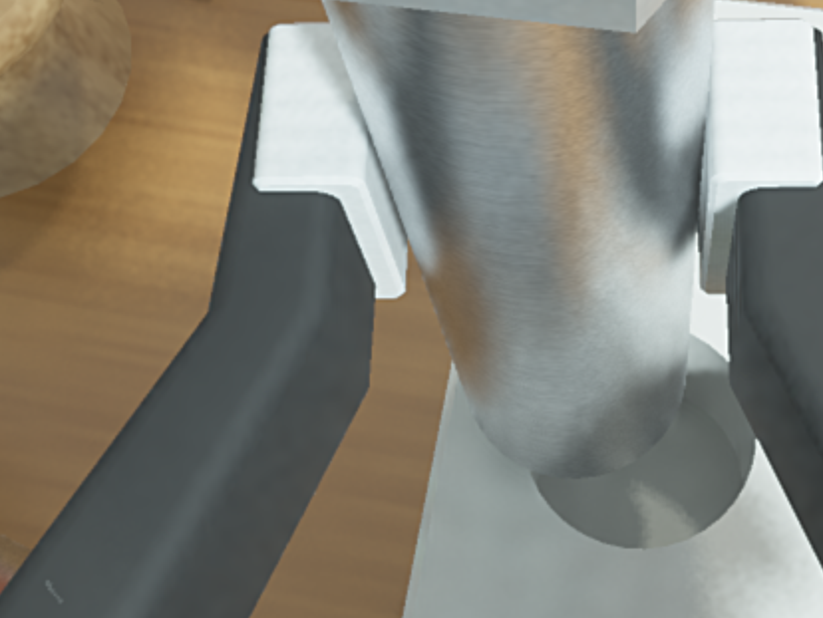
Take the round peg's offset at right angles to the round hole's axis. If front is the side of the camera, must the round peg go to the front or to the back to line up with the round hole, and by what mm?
To the front, 7.9 mm.
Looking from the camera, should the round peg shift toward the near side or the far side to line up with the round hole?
Near side
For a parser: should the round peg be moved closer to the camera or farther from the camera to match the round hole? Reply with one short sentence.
It should be moved closer to the camera.
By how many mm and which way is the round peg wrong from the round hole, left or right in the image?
7.3 mm left
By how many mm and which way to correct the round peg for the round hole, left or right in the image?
7.3 mm right
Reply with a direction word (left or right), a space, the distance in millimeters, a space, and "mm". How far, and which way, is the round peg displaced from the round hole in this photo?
left 7.3 mm
